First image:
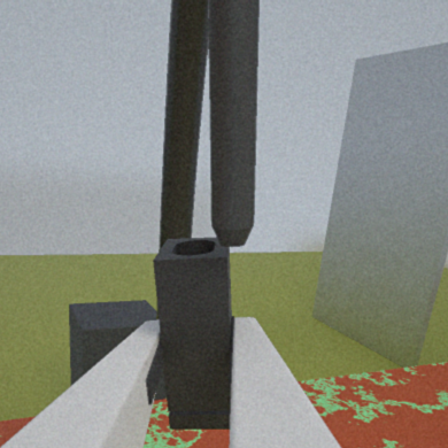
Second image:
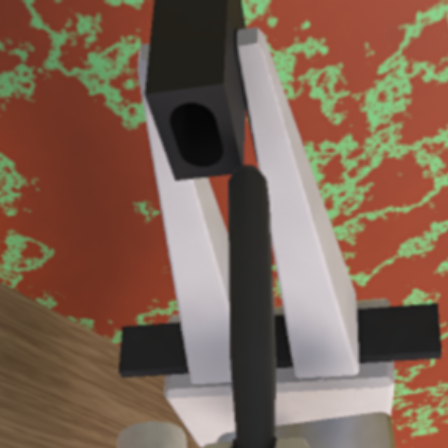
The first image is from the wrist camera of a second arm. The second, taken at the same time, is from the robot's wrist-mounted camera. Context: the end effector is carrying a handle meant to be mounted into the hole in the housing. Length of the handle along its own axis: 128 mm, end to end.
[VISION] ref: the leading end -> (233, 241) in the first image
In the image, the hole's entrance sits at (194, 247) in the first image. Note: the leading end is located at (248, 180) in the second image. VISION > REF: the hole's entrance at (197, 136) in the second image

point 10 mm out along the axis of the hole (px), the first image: (191, 201)
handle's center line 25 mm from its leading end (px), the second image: (251, 281)
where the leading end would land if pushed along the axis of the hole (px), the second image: (249, 169)
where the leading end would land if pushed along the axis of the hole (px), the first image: (233, 255)
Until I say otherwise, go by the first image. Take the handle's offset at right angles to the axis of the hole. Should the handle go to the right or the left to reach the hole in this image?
The left
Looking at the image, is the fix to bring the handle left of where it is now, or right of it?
The fix is to bring it left.
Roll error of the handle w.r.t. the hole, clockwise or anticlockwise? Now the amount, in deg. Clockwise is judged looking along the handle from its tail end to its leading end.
clockwise, 3°
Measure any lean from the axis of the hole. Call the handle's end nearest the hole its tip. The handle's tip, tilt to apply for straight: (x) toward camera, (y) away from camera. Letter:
x
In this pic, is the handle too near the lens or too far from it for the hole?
Too near
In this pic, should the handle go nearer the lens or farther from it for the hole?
Farther
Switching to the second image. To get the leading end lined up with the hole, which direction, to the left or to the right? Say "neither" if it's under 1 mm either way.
left
